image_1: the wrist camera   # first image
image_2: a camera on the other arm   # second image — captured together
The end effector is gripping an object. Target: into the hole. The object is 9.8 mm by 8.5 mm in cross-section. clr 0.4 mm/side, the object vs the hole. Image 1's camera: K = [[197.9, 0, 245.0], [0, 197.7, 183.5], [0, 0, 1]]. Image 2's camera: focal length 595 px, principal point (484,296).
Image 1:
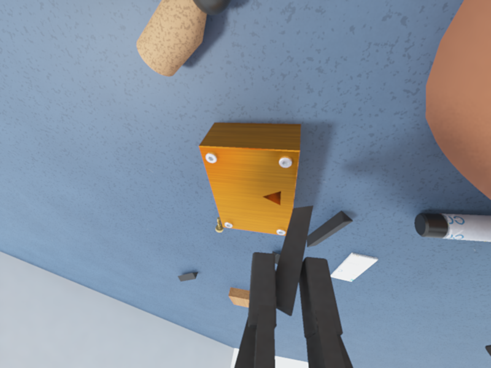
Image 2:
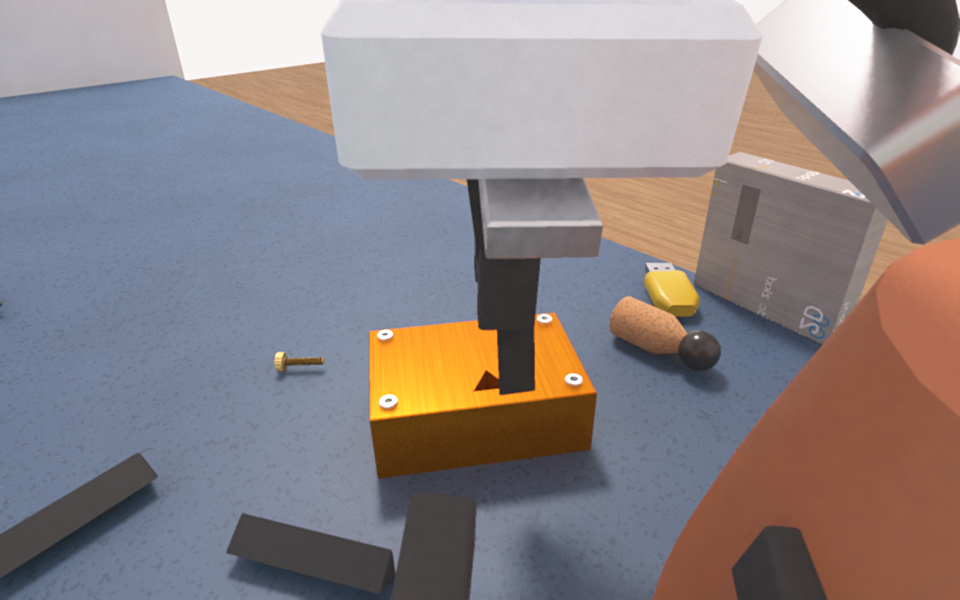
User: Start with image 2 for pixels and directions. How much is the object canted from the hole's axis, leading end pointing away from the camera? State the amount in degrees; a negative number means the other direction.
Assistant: -9

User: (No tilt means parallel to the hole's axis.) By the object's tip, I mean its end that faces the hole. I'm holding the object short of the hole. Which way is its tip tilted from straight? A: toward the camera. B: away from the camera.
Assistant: A

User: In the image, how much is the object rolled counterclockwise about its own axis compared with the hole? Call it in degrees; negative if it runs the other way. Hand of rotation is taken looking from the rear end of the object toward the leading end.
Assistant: 1

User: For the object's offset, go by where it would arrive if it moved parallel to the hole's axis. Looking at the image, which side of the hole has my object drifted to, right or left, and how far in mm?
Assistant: Right, 7.2 mm

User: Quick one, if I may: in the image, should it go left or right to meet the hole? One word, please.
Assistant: left

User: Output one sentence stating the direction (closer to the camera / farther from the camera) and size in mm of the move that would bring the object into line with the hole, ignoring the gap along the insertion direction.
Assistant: Move it 14.2 mm farther from the camera.

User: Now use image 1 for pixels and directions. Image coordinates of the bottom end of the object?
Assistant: (305,210)

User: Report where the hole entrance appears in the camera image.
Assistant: (274,197)

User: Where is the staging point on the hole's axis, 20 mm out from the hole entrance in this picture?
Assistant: (269,230)

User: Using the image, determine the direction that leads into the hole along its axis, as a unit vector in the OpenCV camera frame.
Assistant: [0.21, -0.69, 0.69]

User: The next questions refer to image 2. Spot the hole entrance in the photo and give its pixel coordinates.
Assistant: (489,382)

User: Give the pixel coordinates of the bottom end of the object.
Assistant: (514,389)

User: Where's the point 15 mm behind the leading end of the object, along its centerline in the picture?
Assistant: (513,338)

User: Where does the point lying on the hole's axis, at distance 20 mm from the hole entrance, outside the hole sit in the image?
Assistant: (489,326)

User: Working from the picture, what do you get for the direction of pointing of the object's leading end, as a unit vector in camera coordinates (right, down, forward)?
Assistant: [0.04, 0.93, 0.37]

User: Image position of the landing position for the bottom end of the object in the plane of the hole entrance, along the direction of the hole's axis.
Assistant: (514,415)

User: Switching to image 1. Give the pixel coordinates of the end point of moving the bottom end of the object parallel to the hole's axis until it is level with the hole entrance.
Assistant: (305,195)
